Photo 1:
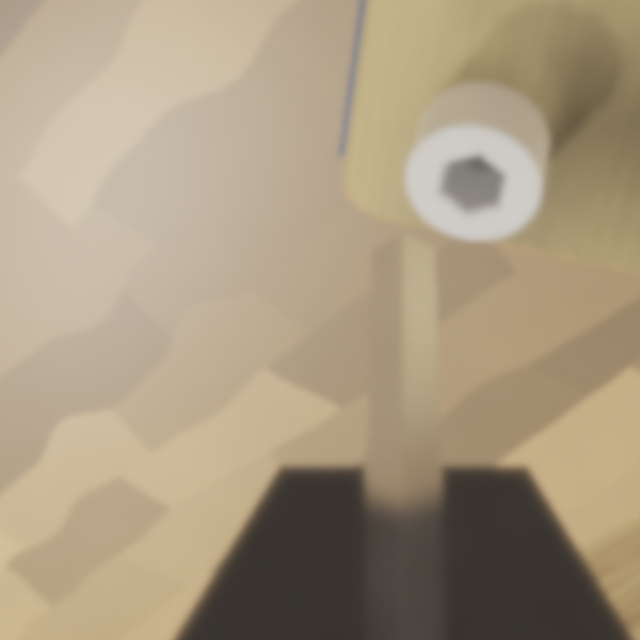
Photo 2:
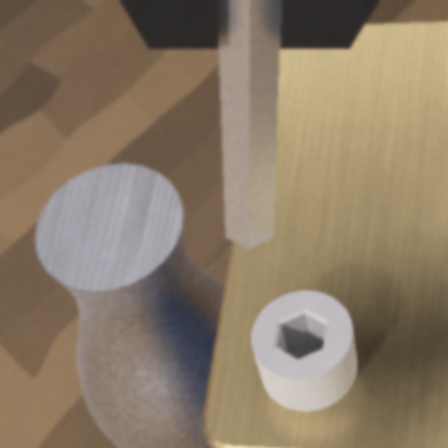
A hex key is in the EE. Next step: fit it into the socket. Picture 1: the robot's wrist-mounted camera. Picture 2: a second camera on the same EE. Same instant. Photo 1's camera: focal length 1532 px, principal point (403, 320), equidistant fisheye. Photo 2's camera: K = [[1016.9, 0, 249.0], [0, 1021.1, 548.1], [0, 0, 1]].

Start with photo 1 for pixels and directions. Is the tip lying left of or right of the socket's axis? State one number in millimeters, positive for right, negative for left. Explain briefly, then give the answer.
Tip at (403, 259), socket at (473, 184)
Gap along the axis ≈ 18.0 mm
Pushed straight in, it lands at (434, 151)
Its miss has a component of 45.7 px left
Scale that way ≈ 10.21 px/mm
Offset = 45.7 / 10.21 = 4.5 mm
Answer: -4.5

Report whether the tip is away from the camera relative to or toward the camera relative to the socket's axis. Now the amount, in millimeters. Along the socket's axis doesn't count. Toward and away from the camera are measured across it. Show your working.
Photo 1: tip at (403, 259), socket at (473, 184)
Photo 2: tip at (249, 227), socket at (301, 334)
Let g be the gap along the axis, d the offset away from photo 1's camera, and s the offset to the right in photo 1
s ≈ -4.5 mm
In photo 1 it looks 7.9 mm out along the axis: 0.56 g + 0.83 d + 0.02 s = 7.9
In photo 2 it looks 13.2 mm out along the axis: 0.55 g - 0.78 d - 0.3 s = 13.2
Solving: g = 18.0 mm, d = -2.5 mm
Answer: 2.5 mm toward
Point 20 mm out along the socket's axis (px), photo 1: (443, 308)
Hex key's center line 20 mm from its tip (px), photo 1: (403, 420)
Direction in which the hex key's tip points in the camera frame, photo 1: [0.00, -0.66, 0.75]
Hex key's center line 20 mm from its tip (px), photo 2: (249, 101)
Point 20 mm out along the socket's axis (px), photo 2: (280, 237)
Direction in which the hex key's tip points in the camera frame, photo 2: [0.00, 0.32, 0.95]
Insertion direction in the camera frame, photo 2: [0.17, 0.35, 0.92]
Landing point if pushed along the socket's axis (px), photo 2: (272, 314)
